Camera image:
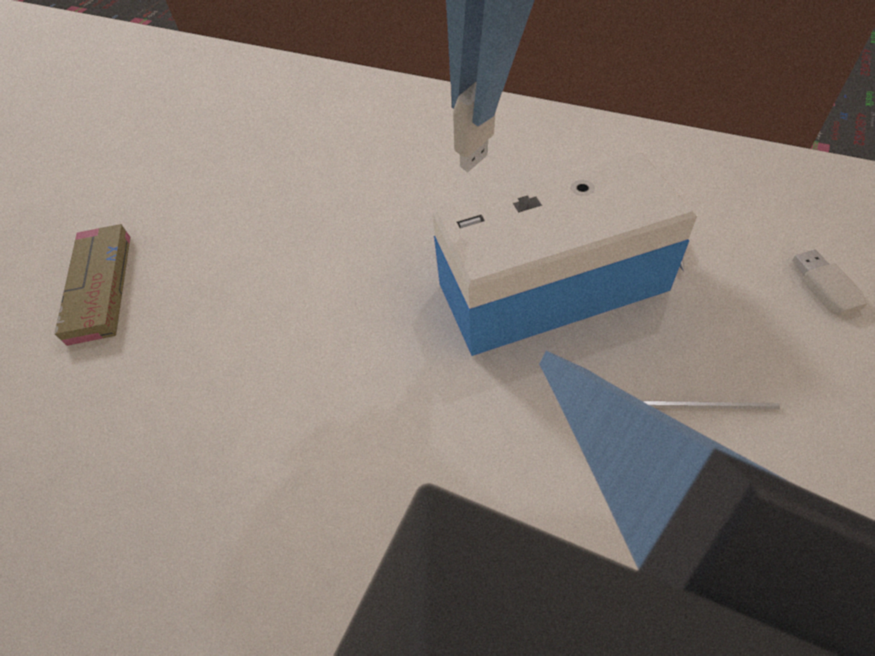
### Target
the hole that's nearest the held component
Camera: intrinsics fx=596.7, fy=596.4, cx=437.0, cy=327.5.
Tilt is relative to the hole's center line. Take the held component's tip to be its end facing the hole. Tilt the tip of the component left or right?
Right

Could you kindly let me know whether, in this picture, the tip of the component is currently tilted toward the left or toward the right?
The tip is tilted toward the left.

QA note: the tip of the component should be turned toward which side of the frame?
Right

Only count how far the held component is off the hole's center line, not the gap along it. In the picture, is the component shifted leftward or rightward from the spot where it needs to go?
It's shifted rightward.

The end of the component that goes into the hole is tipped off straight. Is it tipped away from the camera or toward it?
away

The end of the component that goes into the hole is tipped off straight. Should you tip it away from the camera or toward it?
toward

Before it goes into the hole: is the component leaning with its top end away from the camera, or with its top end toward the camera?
toward

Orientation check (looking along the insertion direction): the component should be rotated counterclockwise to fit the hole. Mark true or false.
False

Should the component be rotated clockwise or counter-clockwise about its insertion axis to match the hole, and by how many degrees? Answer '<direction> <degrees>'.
clockwise 26

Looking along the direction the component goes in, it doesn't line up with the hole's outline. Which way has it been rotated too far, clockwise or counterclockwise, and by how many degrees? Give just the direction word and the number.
counterclockwise 26
